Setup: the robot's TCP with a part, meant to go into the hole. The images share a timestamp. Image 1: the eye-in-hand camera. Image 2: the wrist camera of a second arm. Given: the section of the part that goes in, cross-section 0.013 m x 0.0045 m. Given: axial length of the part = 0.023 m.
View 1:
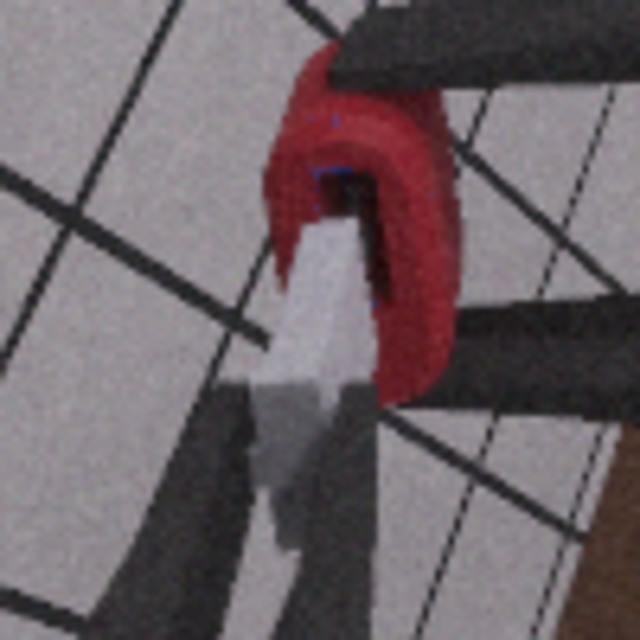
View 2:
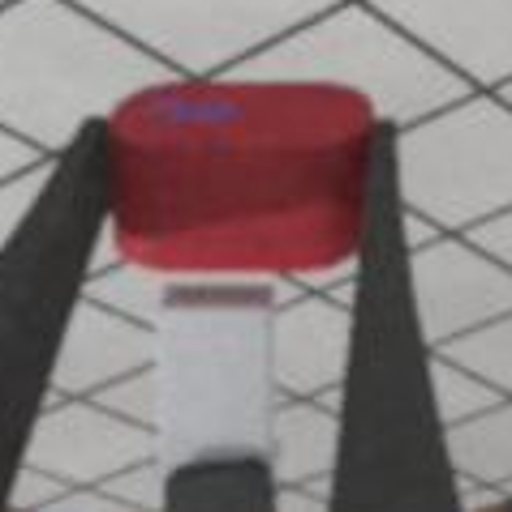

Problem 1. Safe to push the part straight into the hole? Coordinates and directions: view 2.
Yes. It's lined up and straight, so slide it straight in.
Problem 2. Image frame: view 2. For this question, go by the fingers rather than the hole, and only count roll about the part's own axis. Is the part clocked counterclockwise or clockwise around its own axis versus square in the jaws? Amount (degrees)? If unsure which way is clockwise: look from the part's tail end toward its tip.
7.6° counterclockwise
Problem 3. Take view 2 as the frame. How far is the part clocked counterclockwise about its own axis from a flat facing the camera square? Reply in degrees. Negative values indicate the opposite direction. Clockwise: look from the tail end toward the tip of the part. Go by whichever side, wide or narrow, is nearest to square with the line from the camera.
10.5
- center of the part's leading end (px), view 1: (341, 286)
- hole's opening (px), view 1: (355, 240)
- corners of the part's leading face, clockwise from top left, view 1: (303, 222), (356, 216), (378, 350), (326, 356)
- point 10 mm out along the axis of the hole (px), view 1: (338, 307)
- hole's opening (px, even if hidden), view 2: (213, 244)
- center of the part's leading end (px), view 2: (216, 294)
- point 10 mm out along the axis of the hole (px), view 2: (214, 322)
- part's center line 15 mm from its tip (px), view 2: (218, 408)
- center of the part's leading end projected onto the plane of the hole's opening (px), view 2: (215, 242)
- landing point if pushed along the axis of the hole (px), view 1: (352, 242)
